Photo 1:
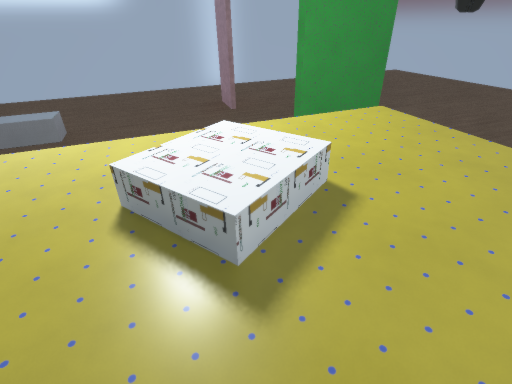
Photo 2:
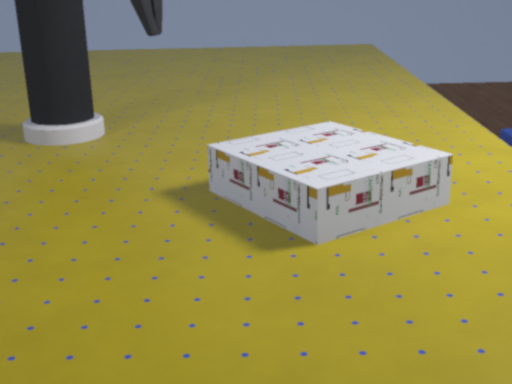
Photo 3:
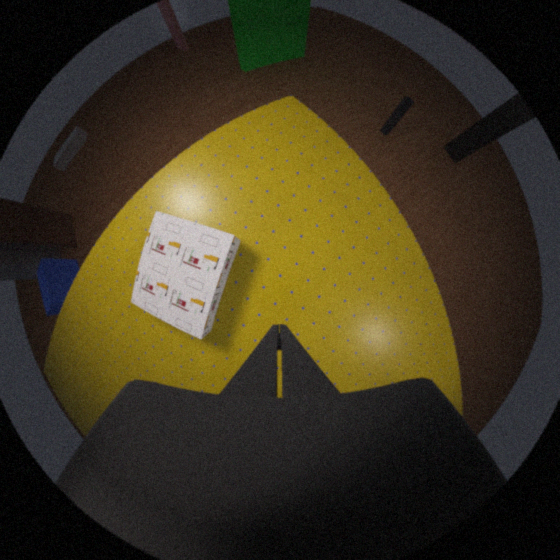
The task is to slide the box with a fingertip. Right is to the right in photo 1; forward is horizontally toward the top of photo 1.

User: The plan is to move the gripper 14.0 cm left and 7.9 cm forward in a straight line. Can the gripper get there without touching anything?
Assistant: Yes
